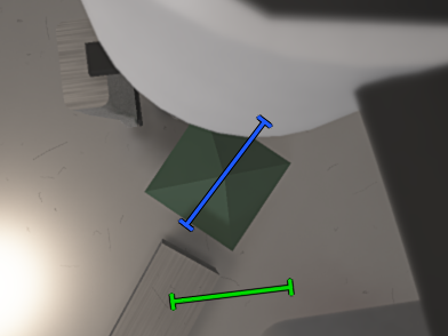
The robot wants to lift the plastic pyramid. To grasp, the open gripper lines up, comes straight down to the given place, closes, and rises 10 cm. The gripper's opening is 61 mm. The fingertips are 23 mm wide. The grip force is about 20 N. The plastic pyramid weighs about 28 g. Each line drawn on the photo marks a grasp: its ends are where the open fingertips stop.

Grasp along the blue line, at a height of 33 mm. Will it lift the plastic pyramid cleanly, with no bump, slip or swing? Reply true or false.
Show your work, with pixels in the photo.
Open fingertips: (186, 225) and (264, 121)
Way in: clear.
Between the pads: nothing. They close 6 mm short of it.
Answer: false
